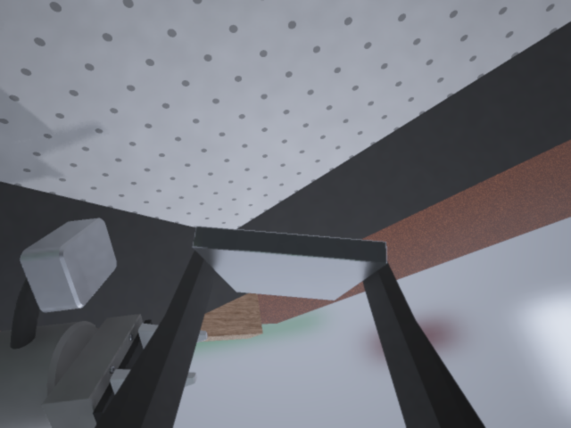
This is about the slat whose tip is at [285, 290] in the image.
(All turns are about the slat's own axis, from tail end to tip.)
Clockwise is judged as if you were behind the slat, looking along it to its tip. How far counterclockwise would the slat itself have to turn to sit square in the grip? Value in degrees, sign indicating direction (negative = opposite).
+5

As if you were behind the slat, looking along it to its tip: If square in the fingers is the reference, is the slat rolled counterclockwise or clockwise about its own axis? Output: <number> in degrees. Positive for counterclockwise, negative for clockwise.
-5

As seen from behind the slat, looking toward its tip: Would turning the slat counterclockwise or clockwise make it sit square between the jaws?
Counterclockwise
